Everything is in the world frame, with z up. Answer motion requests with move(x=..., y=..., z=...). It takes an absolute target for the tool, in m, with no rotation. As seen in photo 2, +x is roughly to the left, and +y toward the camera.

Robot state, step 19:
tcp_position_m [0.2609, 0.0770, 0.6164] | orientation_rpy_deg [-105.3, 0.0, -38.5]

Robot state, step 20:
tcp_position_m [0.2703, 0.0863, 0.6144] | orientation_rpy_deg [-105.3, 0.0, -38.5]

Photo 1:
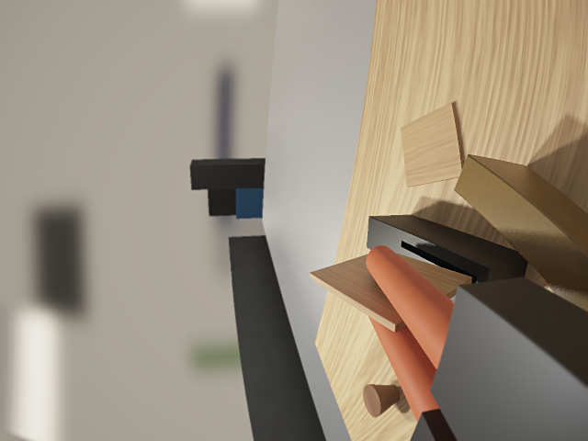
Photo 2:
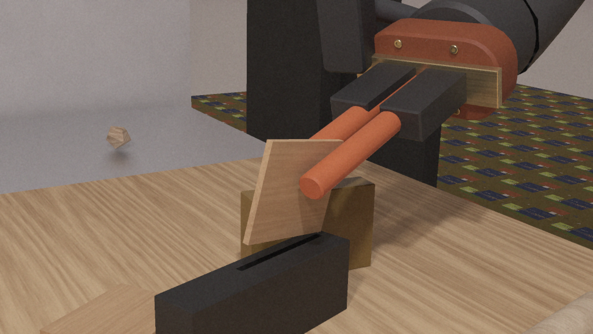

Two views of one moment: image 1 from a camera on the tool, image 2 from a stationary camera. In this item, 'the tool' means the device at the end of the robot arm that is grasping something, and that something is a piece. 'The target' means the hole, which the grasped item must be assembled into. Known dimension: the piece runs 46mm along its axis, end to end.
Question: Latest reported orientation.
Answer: [-105.3, 0.0, -38.5]

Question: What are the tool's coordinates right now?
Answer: [0.2703, 0.0863, 0.6144]
